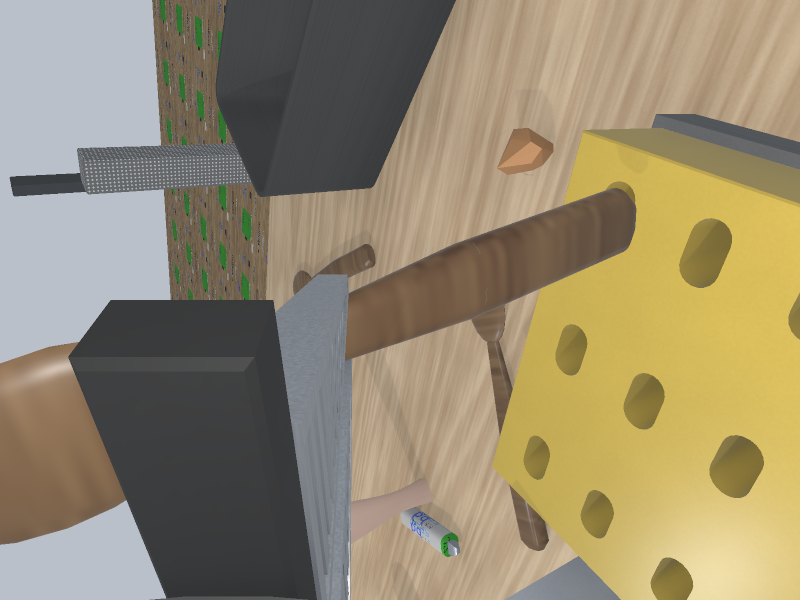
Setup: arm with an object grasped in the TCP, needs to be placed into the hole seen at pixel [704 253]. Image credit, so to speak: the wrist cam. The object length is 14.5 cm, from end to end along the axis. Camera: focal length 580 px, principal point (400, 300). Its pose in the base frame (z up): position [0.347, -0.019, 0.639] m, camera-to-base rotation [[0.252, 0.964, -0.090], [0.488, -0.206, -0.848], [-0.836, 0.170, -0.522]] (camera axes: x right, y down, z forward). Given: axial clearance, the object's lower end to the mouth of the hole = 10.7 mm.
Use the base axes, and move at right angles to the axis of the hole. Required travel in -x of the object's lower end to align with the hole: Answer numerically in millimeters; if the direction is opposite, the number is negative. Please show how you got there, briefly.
Move down in the image ≈ 12.1 mm, along [0.99, -0.14, 0.00]
Move away from the camera ≈ -11.3 mm, along [-0.14, -0.99, 0.00]
x: 12.1 × 0.99 + -11.3 × -0.14 = 13.6 mm
So: -13.6
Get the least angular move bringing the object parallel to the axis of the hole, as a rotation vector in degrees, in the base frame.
[-3, -8, 0]
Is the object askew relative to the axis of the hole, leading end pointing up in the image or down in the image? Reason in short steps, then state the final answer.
Leading end at (626, 216)
50 mm back along its center line: (468, 279)
If it were straight, that would be at (465, 240)
The difference has a component of 38.3 px down in the image
At about 5.04 px/mm, that's 38.3 / 5.04 = 7.6 mm
Its back end leans asin(7.6 / 50) = 9° that way, so its leading end points up in the image
So: up
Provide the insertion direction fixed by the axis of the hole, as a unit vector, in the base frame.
[0.00, 0.00, -1.00]
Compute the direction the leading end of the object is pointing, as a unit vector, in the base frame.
[-0.15, 0.06, -0.99]
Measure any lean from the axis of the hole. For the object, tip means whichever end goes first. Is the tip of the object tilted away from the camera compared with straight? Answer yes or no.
no
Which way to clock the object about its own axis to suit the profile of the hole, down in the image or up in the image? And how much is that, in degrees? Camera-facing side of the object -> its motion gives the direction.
down, 11°
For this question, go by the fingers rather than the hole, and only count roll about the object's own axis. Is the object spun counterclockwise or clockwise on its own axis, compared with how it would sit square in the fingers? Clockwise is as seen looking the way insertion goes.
counterclockwise
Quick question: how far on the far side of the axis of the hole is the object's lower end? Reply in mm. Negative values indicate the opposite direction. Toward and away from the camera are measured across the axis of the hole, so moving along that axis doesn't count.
11.3
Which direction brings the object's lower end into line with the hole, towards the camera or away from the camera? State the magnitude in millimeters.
towards, 11.3 mm
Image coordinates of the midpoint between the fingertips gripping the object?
(335, 316)
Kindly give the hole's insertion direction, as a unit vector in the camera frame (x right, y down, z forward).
[0.84, -0.17, 0.52]
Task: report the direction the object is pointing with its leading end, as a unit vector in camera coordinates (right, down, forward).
[0.82, -0.32, 0.48]
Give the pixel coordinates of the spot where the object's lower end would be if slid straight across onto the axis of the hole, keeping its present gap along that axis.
(677, 259)
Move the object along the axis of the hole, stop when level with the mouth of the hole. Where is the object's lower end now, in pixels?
(653, 212)
